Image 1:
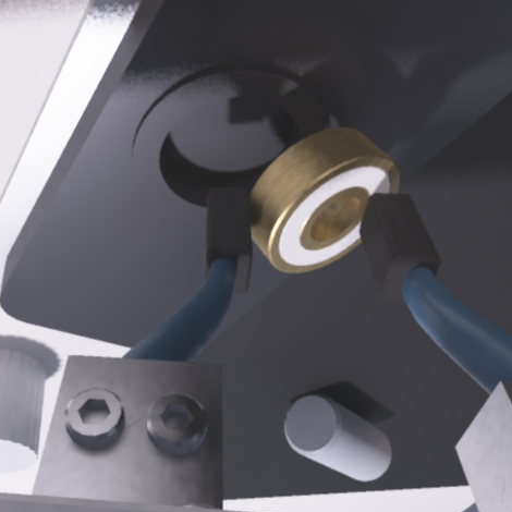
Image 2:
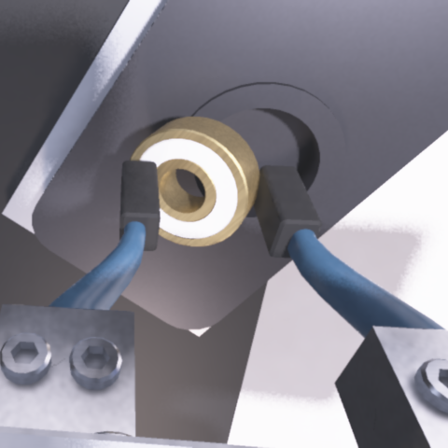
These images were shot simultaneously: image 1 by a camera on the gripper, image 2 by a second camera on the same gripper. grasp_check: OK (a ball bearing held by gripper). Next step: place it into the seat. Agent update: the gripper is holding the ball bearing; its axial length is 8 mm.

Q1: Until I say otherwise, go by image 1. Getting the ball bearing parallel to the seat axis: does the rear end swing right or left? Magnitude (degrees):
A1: left, 21°
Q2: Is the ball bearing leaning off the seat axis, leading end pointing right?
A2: no
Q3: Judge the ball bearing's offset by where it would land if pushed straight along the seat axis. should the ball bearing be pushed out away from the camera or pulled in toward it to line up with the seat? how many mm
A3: pulled in toward the camera, 4.4 mm
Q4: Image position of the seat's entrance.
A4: (229, 158)
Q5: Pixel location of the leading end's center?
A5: (307, 190)
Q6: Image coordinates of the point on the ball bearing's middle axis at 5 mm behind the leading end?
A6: (324, 208)
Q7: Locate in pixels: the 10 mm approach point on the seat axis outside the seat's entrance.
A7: (237, 196)
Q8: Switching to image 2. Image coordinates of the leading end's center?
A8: (197, 175)
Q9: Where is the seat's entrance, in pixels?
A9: (254, 166)
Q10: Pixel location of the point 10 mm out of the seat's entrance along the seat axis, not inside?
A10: (260, 186)
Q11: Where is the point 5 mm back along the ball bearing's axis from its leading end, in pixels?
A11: (187, 185)
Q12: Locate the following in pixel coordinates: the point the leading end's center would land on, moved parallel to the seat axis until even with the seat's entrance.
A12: (196, 159)
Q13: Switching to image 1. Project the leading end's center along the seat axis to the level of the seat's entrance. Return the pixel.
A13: (297, 157)
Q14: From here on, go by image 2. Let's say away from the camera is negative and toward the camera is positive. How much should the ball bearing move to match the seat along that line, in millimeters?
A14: -4.1 mm
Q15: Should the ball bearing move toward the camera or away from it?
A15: away
